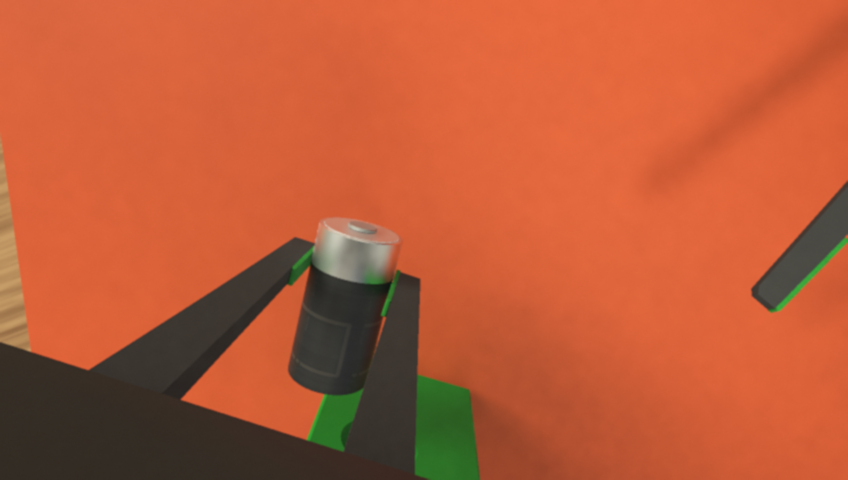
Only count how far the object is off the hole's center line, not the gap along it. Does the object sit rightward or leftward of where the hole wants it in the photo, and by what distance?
Leftward, 23 mm
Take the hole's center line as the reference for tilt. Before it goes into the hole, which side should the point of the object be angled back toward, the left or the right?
It should be angled back toward the left.
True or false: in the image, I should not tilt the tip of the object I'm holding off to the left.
False
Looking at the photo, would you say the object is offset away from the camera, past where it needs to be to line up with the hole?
No
